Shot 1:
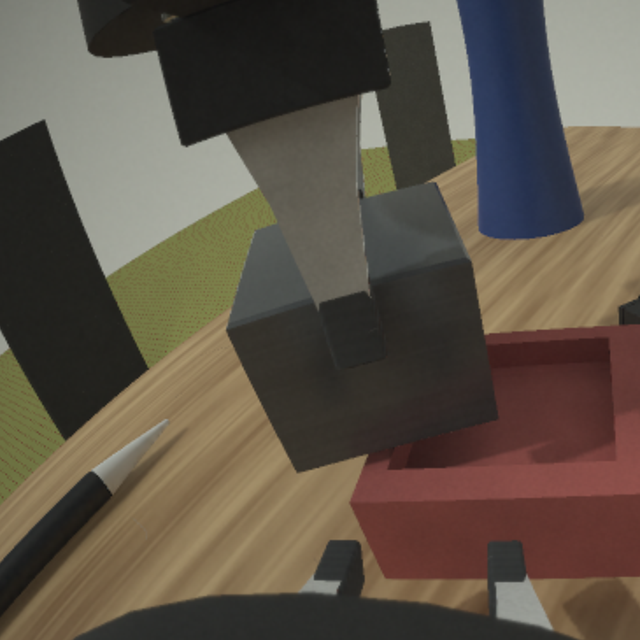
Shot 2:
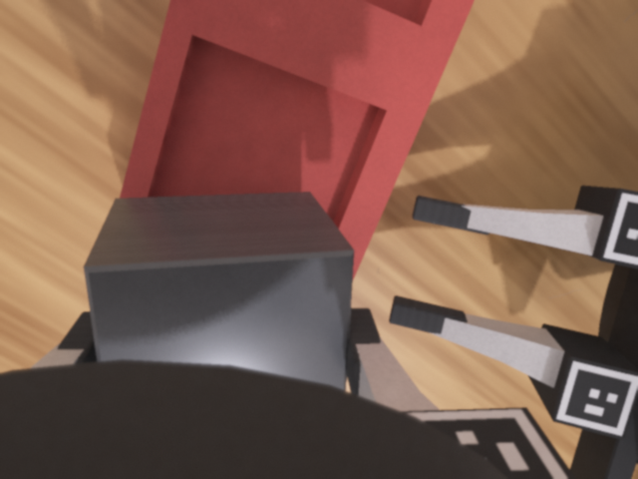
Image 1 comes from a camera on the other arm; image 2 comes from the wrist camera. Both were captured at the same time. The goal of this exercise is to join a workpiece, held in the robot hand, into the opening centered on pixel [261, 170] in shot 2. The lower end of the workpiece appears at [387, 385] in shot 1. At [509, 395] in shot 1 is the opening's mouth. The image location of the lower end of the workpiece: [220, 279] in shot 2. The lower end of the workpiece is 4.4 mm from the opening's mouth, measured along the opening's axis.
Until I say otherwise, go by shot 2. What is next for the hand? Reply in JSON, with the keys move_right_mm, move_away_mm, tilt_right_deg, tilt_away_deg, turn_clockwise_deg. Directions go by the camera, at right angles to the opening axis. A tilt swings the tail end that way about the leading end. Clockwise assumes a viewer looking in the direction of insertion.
{"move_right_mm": 9.0, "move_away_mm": -27.1, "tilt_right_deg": -6, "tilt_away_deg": 1, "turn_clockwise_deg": 19}
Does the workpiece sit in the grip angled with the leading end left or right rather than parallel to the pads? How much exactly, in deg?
8° left
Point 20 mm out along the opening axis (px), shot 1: [495, 318]
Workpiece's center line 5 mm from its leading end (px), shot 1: [382, 368]
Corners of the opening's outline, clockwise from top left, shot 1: [431, 349], [608, 337], [616, 460], [386, 470]
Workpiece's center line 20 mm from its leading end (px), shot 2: [225, 320]
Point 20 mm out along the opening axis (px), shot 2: [263, 194]
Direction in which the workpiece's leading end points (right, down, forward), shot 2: [-0.22, -0.36, 0.91]
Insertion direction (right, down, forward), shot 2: [-0.13, -0.37, 0.92]
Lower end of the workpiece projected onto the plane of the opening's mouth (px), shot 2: [221, 272]
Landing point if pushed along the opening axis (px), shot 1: [392, 400]
